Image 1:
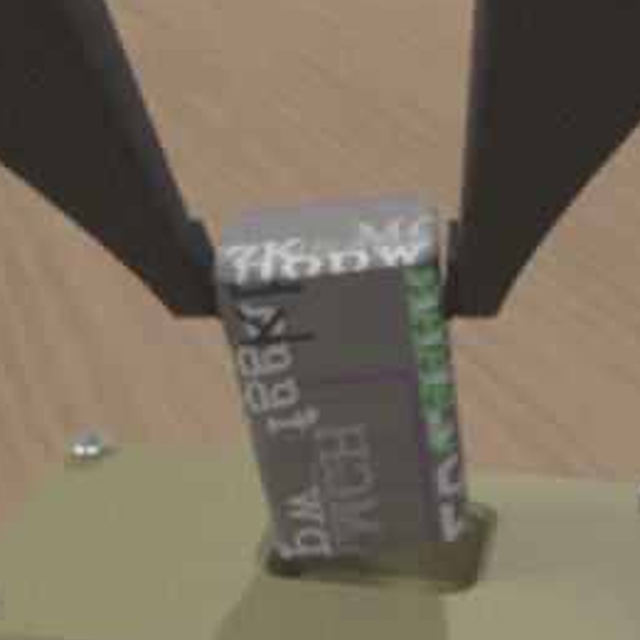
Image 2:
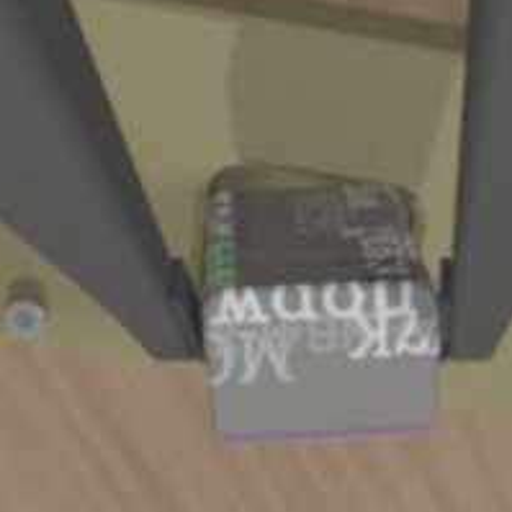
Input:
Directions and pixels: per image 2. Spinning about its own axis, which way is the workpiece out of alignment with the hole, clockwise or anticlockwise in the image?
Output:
It's out anticlockwise.
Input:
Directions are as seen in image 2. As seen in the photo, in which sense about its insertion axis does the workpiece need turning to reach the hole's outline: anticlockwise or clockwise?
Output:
clockwise
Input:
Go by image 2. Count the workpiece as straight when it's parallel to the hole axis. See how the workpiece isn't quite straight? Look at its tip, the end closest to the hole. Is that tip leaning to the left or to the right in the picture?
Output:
Left
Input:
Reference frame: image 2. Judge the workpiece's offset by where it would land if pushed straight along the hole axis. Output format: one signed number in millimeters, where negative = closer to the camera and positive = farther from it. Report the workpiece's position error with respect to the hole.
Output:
-3
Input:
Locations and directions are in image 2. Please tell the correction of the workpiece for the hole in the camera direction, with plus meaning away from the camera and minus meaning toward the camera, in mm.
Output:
+3 mm
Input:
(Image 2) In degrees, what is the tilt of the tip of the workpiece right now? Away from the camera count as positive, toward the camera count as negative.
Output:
+7°
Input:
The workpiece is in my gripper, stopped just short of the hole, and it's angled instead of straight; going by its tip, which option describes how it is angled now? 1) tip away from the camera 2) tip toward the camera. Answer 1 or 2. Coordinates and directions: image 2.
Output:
1
